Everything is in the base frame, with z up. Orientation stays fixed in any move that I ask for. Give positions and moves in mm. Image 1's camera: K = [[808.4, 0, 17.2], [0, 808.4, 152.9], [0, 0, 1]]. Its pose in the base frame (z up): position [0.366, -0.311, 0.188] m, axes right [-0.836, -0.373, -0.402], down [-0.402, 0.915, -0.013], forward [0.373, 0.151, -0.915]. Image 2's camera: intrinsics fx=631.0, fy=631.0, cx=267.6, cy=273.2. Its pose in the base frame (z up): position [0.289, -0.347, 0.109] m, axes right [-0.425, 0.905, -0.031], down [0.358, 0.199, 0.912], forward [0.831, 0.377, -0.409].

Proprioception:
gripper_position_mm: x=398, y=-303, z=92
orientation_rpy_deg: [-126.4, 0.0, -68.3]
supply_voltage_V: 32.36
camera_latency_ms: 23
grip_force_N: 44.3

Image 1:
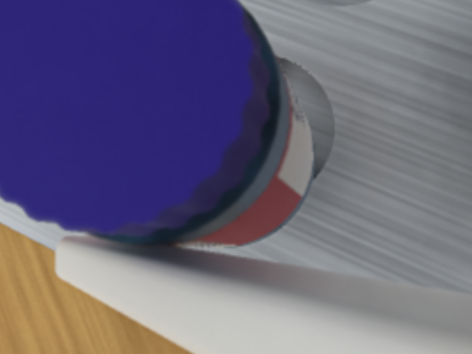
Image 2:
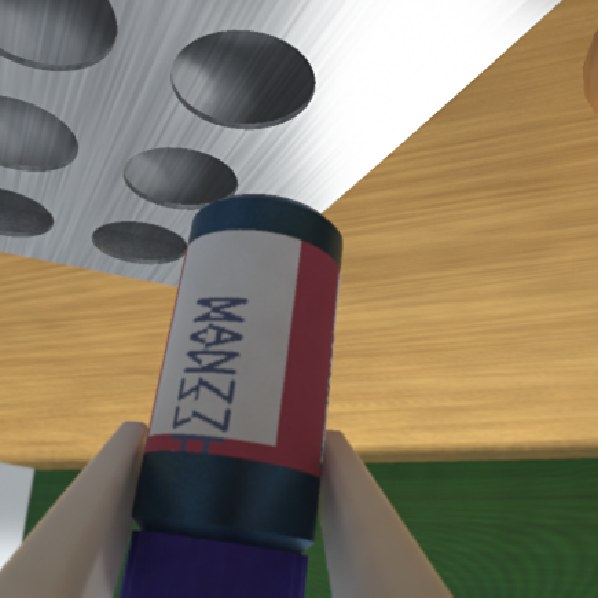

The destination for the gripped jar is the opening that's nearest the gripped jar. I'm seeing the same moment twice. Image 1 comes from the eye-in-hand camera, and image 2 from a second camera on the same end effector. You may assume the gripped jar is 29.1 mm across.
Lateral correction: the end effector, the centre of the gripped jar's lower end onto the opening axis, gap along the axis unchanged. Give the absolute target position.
x=400, y=-309, z=92
